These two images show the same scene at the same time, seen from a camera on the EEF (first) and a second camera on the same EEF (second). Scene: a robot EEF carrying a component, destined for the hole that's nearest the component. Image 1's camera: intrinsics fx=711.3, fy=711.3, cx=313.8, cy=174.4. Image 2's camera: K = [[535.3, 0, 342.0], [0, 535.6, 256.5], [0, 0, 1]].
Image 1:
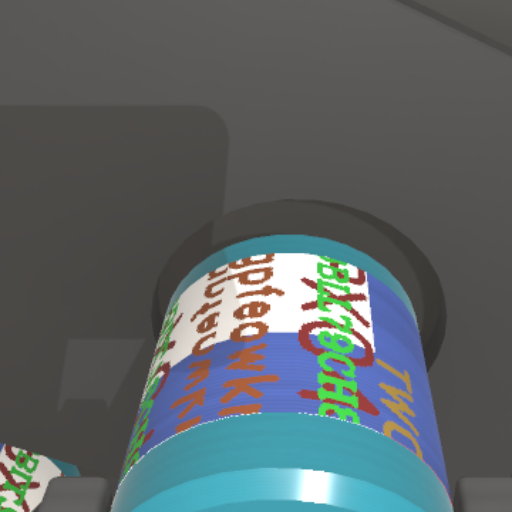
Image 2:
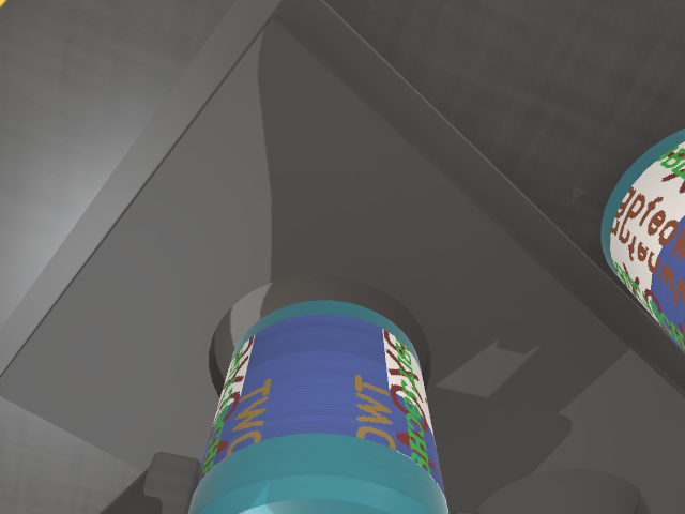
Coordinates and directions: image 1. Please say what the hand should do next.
It's lined up and straight, so guide it straight in.
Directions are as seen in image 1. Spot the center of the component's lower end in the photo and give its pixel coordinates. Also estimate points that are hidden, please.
[291, 331]
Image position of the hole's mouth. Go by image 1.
[299, 325]
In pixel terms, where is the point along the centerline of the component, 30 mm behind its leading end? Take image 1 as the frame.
[285, 490]
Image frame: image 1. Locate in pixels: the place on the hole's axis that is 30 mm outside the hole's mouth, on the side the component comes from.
[294, 481]
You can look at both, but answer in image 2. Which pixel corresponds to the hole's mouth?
[320, 370]
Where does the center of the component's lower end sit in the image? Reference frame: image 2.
[325, 373]
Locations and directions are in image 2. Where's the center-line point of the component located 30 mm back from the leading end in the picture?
[320, 493]
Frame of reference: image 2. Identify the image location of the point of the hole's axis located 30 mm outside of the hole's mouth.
[313, 486]
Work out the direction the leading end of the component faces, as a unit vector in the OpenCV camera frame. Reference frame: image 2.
[0.00, -0.48, 0.88]
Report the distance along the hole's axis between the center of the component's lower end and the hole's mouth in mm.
1.2 mm
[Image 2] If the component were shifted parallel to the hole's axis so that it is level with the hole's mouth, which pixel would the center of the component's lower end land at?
[325, 370]
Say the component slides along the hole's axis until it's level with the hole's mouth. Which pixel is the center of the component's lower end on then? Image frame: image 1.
[291, 327]
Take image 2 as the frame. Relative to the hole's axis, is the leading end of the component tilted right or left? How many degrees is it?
0.0°
